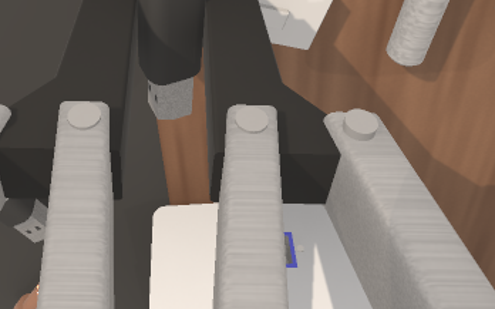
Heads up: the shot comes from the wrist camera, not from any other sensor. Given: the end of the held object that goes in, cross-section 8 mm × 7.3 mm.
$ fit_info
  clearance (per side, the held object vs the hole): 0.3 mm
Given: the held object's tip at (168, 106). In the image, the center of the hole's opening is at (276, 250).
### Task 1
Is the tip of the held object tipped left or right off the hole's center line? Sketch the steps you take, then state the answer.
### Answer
Tip at (168, 106)
20 mm back along its center line: (170, 36)
If it were straight, that would be at (157, 34)
The difference has a component of 12.5 px right
At about 5.06 px/mm, that's 12.5 / 5.06 = 2.5 mm
Its back end leans asin(2.5 / 20) = 7° that way, so its tip points left
So: left

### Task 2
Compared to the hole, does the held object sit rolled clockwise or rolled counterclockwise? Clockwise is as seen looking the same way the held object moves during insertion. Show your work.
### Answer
Across its tip, its midline runs from (153, 111) to (183, 102)
Matched to the hole, that would run from (151, 106) to (185, 107)
So it's rolled about 24° counterclockwise
So: counterclockwise

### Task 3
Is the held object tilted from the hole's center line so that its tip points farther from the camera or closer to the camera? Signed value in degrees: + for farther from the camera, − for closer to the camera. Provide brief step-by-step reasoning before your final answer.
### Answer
If it were straight, the held object would be seen about 45° from end-on
It's seen about 43° from end-on
Its back end leans 45 - 43 = 2° closer to the camera, so its tip points farther from the camera
So: 2

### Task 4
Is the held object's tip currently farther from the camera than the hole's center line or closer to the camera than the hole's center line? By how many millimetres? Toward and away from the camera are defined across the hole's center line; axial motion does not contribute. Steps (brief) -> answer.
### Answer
Tip at (168, 106), hole at (276, 250)
Gap along the axis ≈ 61.5 mm
Pushed straight in, it lands at (191, 261)
Its miss has a component of 7.7 px closer to the camera
Scale that way ≈ 3.28 px/mm
Offset = 7.7 / 3.28 = 2.3 mm
So: closer, 2.3 mm
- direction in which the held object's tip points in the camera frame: [-0.03, 0.78, 0.62]
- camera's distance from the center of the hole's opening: 17.7 cm
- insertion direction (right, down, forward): [0.09, 0.79, 0.60]
